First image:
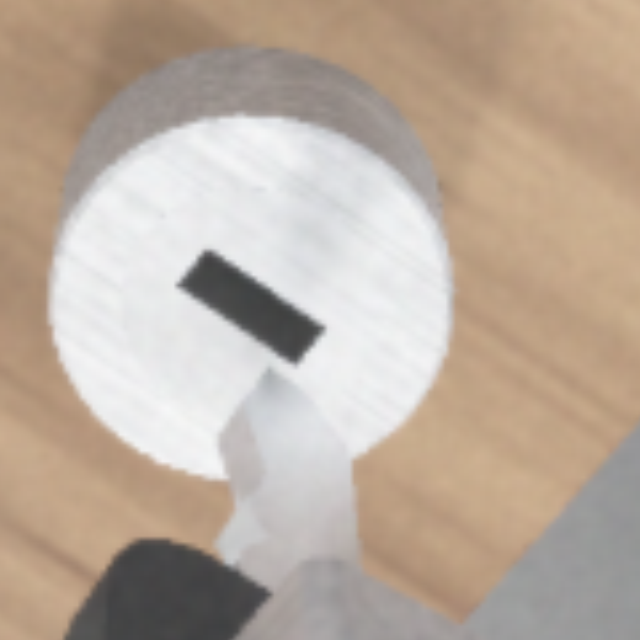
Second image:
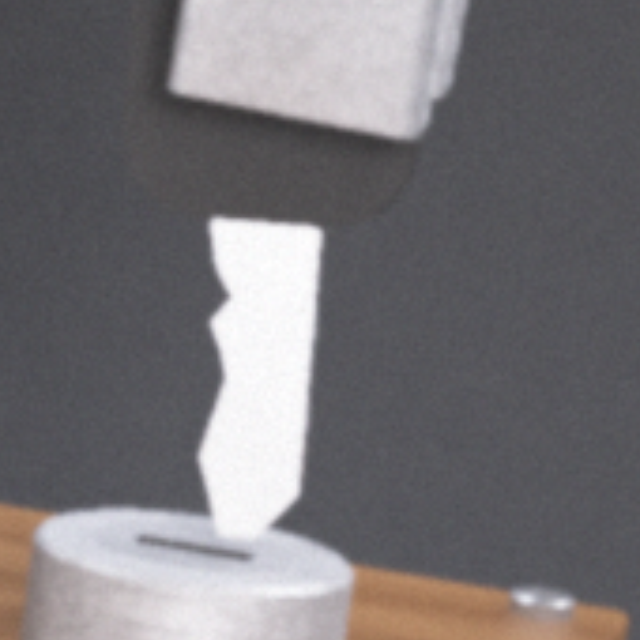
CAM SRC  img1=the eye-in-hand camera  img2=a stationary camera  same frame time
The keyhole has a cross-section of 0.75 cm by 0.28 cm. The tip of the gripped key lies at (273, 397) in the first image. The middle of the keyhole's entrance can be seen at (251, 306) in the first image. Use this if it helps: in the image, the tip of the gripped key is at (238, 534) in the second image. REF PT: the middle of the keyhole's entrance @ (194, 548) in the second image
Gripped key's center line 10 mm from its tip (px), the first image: (277, 511)
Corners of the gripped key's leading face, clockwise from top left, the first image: (268, 366), (304, 389), (277, 428), (241, 404)
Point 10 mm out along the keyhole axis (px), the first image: (252, 435)
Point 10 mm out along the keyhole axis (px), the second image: (214, 394)
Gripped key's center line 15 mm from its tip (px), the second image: (257, 297)
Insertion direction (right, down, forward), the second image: [-0.13, 0.98, 0.17]
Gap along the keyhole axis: 1.9 mm
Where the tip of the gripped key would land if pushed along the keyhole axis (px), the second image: (234, 563)
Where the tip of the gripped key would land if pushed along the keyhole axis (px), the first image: (272, 373)
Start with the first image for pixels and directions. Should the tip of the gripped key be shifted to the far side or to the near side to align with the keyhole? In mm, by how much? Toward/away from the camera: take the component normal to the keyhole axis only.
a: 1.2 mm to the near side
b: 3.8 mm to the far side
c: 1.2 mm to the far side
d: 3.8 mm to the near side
d
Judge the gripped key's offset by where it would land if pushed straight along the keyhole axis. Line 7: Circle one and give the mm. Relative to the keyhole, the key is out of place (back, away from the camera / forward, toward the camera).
Back, away from the camera, 3.8 mm
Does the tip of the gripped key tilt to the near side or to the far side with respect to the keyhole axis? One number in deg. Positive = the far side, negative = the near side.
7
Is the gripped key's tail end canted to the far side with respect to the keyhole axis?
No
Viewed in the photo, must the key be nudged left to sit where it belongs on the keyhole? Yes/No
Yes
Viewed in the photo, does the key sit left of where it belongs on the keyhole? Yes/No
No
